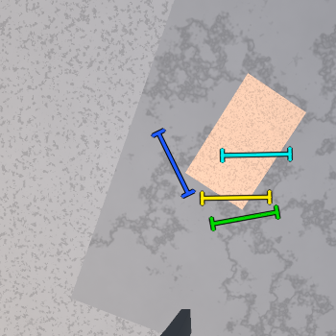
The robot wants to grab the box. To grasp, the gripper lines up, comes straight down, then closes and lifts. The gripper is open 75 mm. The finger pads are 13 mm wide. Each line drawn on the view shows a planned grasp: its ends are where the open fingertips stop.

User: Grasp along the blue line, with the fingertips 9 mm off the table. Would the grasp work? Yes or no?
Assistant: No
